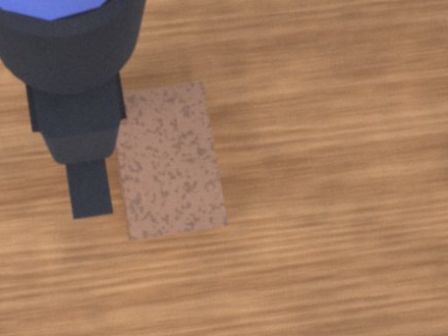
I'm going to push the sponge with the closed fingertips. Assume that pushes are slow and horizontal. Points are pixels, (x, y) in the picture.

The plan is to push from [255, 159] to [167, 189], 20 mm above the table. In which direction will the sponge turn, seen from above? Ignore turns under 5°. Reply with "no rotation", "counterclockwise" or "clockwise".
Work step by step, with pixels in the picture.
In the picture, it goes mostly left.
The center of mass is at [164, 163].
The push's line passes below the center of mass.
Pushing left, below the center of mass, turns it clockwise.
Answer: clockwise
